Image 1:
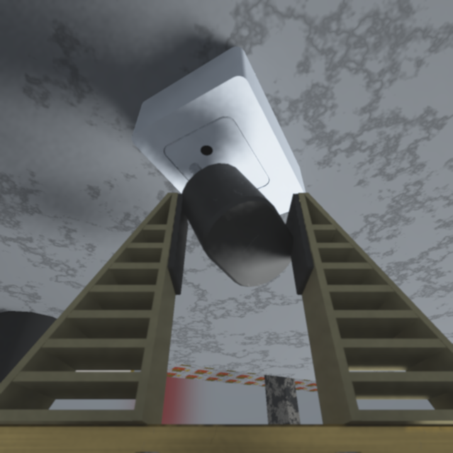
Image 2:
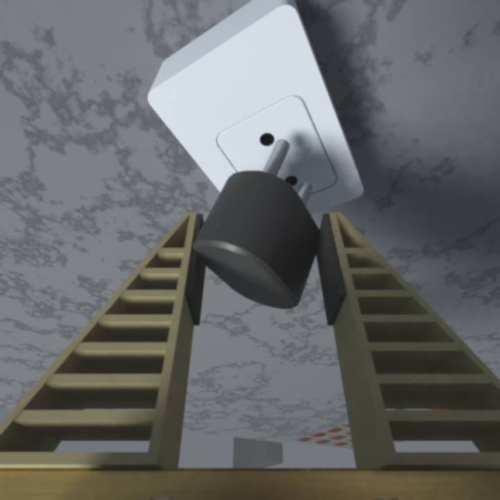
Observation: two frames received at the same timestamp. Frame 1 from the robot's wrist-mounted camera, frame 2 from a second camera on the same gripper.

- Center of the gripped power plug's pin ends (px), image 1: x=207, y=184
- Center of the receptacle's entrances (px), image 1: x=219, y=167
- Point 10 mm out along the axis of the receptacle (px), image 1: x=219, y=184
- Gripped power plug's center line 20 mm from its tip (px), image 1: x=226, y=210
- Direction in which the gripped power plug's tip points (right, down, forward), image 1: [-0.37, -0.55, 0.75]
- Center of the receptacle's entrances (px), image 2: x=279, y=161
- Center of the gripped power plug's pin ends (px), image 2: x=295, y=165
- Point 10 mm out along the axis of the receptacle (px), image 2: x=281, y=179
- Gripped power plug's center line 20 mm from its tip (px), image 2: x=274, y=215
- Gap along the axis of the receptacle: 6.7 mm
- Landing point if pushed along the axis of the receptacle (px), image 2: x=294, y=153
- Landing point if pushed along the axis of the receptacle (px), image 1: x=208, y=173
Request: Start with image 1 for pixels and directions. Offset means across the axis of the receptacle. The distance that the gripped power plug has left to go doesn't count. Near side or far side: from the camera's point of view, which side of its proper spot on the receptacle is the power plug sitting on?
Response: Far side
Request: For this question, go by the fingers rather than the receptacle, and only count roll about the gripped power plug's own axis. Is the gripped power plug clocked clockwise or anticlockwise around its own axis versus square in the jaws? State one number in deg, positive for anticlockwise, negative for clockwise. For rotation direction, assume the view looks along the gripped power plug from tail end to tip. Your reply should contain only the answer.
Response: 32
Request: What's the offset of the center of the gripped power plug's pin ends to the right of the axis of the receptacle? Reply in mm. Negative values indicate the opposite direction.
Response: -4.5
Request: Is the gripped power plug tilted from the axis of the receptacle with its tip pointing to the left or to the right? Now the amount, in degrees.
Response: 20° left
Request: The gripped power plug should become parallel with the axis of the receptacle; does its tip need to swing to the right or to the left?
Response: Right
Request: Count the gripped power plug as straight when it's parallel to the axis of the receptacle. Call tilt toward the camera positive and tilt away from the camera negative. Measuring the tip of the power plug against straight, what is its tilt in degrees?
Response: -16°
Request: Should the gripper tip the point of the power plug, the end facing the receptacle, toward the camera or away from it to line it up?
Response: Toward the camera
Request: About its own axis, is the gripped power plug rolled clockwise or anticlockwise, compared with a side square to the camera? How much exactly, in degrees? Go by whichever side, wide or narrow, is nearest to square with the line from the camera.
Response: 2° anticlockwise
